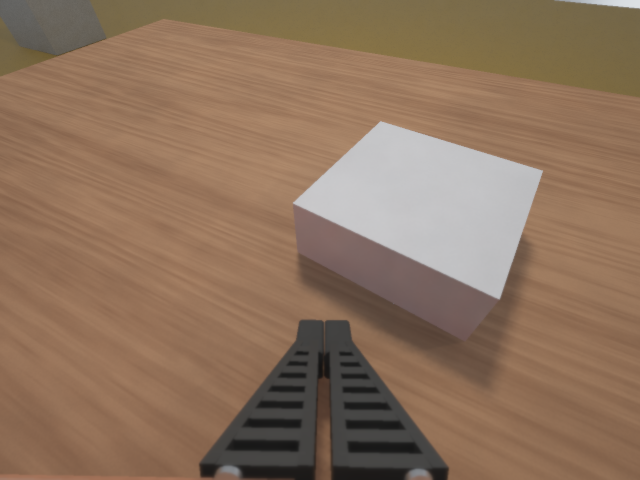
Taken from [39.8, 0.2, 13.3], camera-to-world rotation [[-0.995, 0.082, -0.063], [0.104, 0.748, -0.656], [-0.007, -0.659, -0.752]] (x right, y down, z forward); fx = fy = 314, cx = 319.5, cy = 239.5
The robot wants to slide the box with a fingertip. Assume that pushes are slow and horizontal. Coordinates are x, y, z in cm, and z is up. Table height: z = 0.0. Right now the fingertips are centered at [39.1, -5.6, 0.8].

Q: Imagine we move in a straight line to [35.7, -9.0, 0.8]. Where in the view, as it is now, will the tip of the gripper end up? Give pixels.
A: [383, 261]

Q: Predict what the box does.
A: It slides along with almost no turn.
